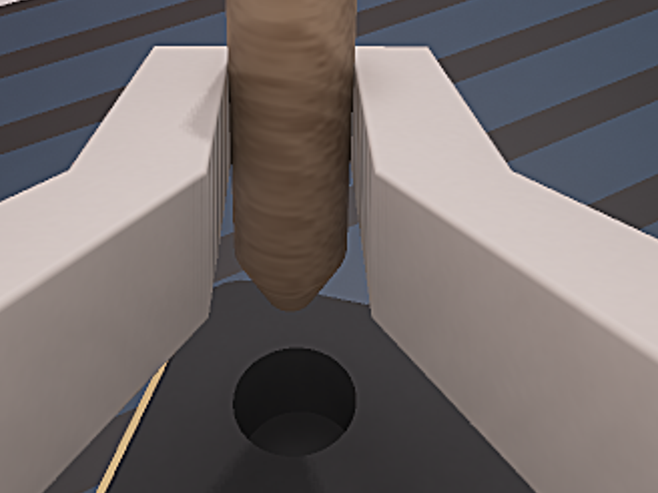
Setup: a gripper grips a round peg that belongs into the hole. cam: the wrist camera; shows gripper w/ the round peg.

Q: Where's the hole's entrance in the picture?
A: (294, 399)
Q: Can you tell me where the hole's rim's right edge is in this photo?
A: (356, 394)
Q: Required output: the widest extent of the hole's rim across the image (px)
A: 124
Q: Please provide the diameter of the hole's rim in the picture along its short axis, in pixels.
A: 108
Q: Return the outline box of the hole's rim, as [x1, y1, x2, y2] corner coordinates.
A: [232, 348, 356, 456]
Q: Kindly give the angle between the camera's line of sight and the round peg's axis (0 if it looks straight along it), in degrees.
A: 42
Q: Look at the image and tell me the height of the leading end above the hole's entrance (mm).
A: 10.2
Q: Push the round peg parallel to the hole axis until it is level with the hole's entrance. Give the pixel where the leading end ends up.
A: (294, 359)
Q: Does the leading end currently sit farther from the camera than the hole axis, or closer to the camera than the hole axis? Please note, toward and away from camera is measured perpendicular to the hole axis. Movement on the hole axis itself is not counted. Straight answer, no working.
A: farther
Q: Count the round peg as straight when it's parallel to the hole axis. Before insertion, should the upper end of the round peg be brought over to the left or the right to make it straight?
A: left
